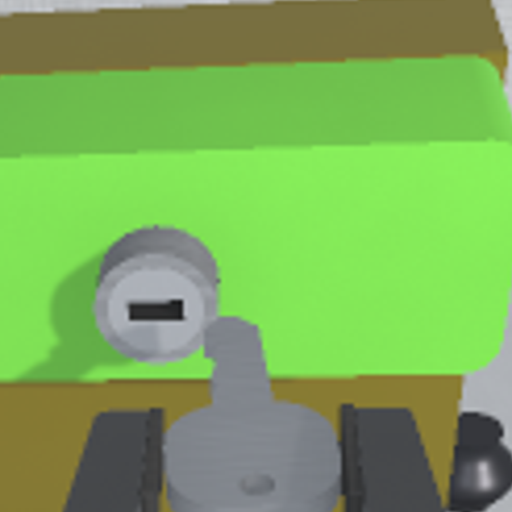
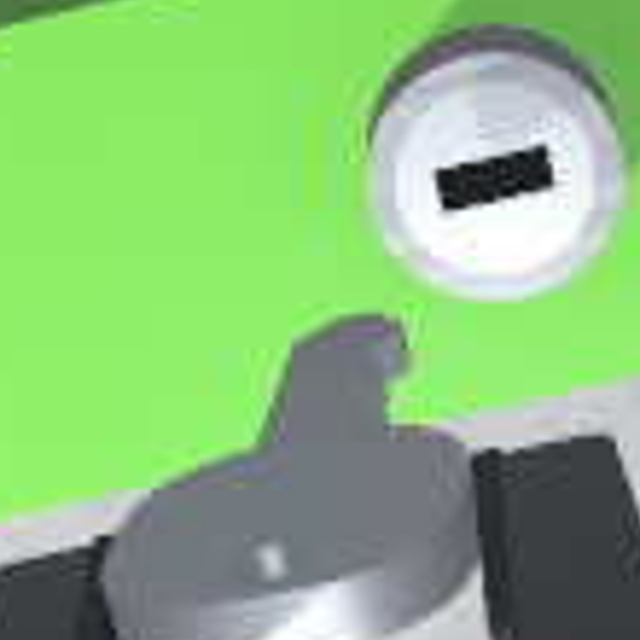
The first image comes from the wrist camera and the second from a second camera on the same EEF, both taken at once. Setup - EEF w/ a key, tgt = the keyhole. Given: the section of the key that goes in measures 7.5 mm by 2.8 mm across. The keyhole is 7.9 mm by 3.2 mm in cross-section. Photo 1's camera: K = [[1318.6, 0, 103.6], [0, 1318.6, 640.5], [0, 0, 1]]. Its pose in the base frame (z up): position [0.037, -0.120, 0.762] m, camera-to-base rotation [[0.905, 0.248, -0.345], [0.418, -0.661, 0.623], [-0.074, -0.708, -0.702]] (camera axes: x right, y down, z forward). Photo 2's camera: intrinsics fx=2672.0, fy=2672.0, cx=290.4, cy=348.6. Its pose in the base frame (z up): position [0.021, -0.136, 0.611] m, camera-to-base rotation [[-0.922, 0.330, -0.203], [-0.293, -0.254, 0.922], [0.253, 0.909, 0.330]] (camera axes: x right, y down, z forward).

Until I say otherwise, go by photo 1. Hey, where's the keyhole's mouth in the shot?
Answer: (155, 310)

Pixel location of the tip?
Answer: (227, 325)

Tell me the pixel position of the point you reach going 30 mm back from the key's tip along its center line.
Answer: (250, 463)

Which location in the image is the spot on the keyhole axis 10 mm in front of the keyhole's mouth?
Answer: (152, 349)

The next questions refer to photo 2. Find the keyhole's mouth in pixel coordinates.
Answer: (494, 179)

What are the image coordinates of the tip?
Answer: (361, 334)

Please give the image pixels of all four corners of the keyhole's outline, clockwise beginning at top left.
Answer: (432, 170), (546, 143), (556, 187), (443, 213)

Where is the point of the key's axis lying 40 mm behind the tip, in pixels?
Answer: (268, 626)

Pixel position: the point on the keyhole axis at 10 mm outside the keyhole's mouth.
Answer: (499, 224)

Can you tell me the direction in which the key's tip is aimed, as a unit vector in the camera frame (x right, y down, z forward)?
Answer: [0.14, -0.38, 0.91]

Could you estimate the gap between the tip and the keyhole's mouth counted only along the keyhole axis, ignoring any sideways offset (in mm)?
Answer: 12 mm

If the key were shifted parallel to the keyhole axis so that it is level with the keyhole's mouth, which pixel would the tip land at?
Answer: (364, 274)

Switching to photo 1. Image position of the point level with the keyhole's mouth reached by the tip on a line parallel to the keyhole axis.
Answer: (228, 279)

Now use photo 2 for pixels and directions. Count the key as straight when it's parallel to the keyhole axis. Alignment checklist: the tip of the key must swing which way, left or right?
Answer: left

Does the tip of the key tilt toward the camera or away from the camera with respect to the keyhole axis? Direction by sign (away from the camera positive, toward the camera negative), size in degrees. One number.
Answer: -2

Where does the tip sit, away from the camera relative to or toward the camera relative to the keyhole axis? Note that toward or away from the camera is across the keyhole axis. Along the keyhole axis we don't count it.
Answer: Away

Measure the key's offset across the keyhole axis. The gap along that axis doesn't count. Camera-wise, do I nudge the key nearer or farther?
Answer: nearer

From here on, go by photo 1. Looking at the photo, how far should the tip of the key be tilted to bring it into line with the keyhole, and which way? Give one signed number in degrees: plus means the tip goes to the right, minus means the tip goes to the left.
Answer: 6°

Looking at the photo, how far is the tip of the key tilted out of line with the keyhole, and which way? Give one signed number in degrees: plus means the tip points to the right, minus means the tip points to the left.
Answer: -6°
